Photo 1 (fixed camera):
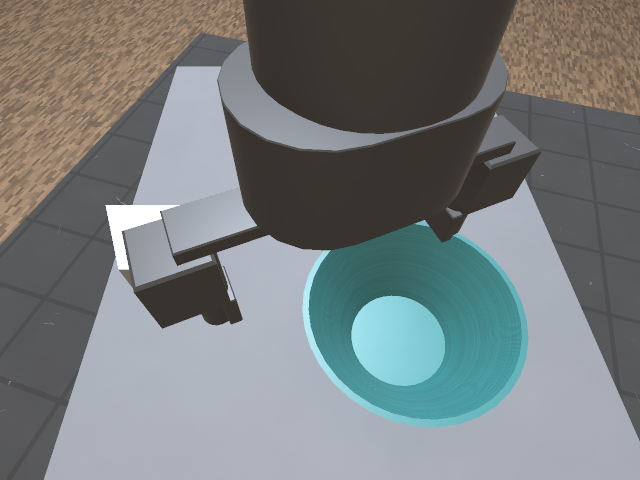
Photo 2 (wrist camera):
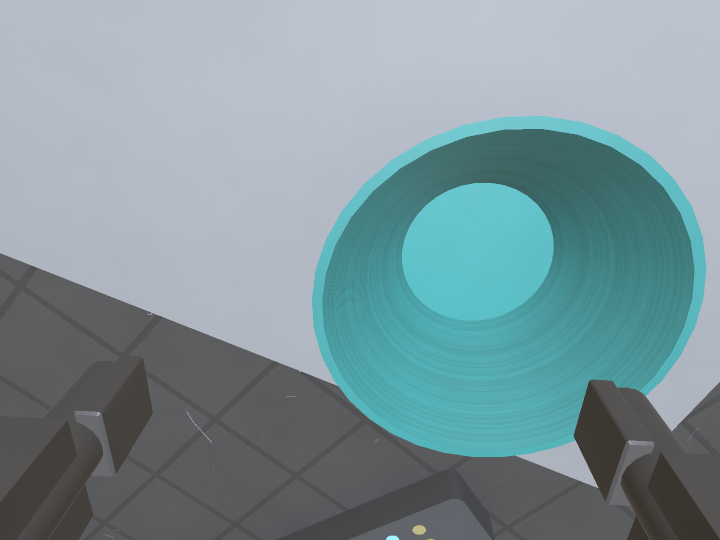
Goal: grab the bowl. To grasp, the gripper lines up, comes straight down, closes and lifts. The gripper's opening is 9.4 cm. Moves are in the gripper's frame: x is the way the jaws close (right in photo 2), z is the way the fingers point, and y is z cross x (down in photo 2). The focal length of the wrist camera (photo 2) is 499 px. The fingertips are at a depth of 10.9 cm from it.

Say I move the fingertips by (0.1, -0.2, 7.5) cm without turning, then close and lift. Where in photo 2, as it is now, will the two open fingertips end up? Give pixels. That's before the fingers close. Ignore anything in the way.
(239, 247) and (506, 260)

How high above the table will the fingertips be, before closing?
3.7 cm

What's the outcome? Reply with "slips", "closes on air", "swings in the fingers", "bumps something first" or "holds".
swings in the fingers

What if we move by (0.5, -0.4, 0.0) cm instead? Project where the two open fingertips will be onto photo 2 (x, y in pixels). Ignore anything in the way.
(169, 372) and (607, 395)

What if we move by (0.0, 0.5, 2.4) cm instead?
(189, 344) and (542, 362)

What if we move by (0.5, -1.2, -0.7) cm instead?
(149, 362) and (632, 387)
